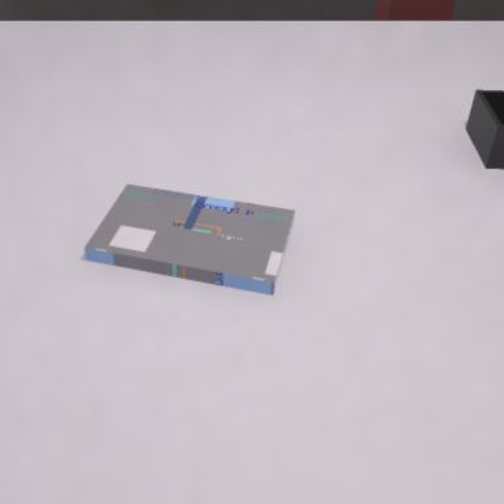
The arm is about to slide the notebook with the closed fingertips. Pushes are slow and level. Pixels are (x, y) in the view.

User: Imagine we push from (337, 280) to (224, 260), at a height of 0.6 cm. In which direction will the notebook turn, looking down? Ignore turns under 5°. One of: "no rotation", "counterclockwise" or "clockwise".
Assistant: clockwise
